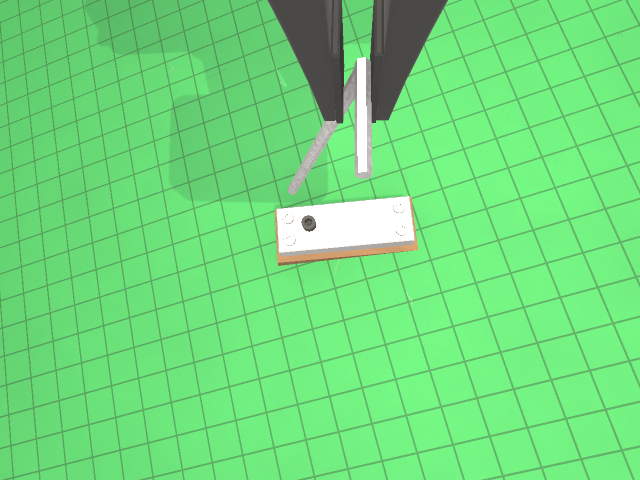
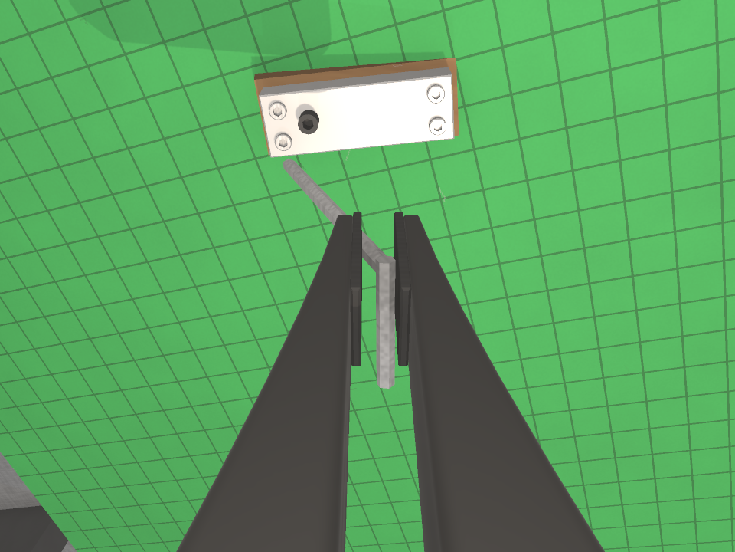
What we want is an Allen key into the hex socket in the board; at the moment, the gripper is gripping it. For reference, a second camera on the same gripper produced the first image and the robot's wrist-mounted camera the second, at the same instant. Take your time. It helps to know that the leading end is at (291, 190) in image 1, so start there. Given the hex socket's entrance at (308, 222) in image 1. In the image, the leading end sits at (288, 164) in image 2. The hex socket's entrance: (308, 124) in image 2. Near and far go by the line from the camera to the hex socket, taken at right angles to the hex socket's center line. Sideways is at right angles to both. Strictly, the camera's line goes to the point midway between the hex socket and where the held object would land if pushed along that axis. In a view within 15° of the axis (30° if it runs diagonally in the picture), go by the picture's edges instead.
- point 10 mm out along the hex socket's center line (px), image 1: (305, 216)
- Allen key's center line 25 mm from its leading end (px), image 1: (309, 160)
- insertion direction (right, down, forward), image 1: [0.07, 0.21, 0.98]
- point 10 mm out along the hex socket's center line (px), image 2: (305, 134)
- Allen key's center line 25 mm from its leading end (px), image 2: (314, 192)
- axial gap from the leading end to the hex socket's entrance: 40.0 mm
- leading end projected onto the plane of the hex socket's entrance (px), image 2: (302, 120)
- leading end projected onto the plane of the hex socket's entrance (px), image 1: (304, 219)
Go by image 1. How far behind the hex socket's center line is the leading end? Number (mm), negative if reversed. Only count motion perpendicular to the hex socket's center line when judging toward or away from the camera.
2.0
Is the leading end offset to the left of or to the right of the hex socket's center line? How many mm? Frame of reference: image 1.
left, 1.0 mm
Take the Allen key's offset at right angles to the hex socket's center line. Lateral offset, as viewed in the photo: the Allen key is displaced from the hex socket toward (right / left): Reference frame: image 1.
Left
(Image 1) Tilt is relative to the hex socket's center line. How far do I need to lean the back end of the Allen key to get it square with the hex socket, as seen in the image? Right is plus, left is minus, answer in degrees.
-20°
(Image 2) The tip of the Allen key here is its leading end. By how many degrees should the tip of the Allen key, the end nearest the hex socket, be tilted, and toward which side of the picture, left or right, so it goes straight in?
18° to the right
